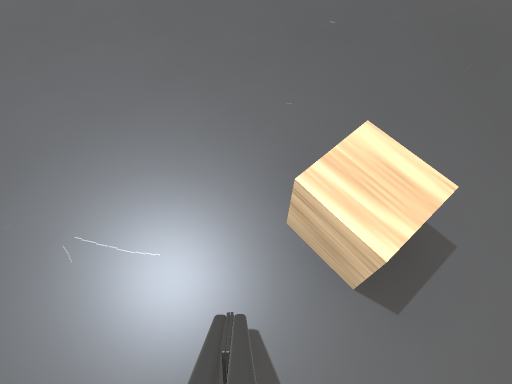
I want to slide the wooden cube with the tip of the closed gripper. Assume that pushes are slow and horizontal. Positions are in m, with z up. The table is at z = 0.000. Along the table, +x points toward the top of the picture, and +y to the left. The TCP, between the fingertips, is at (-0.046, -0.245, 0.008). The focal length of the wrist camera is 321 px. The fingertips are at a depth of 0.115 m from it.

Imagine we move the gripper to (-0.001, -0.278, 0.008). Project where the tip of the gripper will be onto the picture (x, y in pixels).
(312, 218)

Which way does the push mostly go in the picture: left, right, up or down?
up

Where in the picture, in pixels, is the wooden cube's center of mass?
(360, 207)

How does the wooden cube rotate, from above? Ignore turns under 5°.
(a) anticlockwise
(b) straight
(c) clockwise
c
